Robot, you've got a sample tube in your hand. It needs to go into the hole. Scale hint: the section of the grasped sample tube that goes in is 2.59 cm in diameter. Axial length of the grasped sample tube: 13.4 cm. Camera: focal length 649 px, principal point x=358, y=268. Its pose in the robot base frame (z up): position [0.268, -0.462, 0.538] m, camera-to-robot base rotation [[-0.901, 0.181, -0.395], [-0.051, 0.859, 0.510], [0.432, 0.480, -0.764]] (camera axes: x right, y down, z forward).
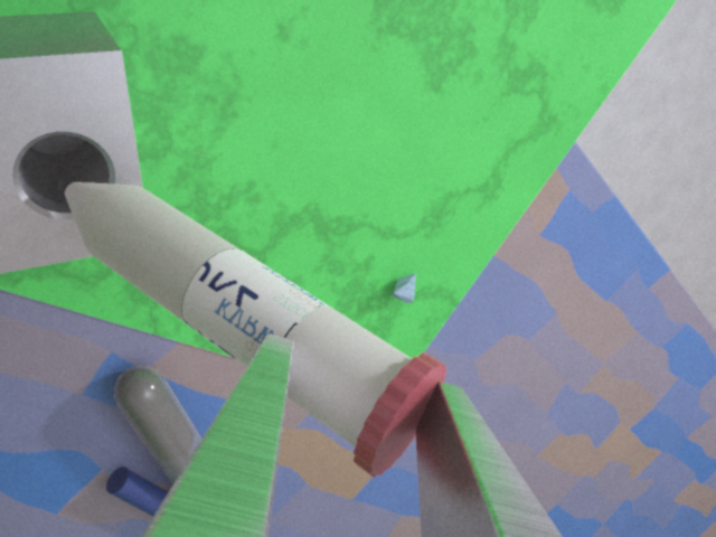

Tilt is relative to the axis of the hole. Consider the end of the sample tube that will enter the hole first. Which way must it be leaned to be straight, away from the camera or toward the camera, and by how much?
Away from the camera, 11.7°

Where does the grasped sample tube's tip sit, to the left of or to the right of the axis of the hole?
right

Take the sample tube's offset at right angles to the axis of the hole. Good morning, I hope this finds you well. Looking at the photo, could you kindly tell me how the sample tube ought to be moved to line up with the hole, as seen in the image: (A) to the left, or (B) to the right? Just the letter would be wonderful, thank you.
A

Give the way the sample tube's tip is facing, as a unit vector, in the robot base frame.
[0.47, -0.16, -0.87]

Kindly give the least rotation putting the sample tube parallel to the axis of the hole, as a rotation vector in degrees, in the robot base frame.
[10, 28, 0]

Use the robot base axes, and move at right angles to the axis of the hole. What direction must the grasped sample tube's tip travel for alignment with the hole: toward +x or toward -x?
+x

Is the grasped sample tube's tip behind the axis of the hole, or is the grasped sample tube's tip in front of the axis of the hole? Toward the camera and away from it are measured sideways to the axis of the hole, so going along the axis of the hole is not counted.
behind

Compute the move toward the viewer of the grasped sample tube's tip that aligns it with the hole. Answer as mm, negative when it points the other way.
+3.5

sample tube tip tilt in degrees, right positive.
-27.6

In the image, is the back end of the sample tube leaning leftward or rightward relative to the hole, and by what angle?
Rightward, 27.6°

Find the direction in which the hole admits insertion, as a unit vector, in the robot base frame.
[0.00, 0.00, -1.00]
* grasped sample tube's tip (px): x=73, y=191
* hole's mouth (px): x=65, y=177
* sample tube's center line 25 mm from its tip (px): x=123, y=225
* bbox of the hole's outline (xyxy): [18, 136, 110, 215]
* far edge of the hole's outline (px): x=74, y=214
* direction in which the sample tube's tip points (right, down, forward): [-0.79, -0.47, 0.40]
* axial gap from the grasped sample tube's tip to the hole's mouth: 4.5 mm
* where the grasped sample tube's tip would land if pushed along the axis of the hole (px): x=72, y=186
